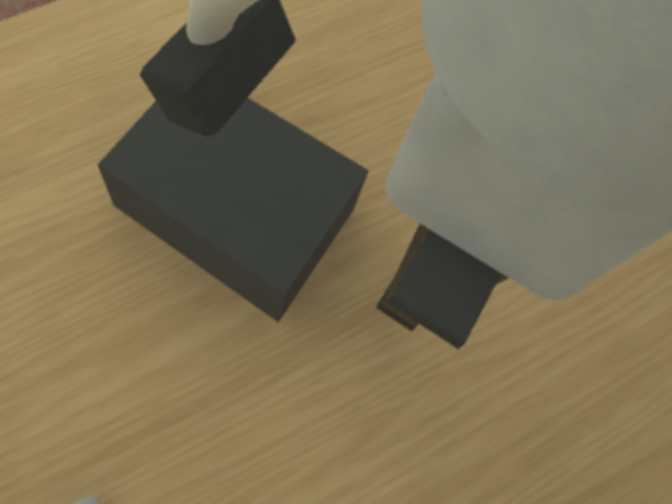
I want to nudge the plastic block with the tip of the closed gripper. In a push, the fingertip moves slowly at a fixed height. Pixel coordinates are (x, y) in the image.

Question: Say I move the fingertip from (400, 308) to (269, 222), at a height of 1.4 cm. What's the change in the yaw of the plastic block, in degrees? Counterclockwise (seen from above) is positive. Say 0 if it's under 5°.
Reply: 0
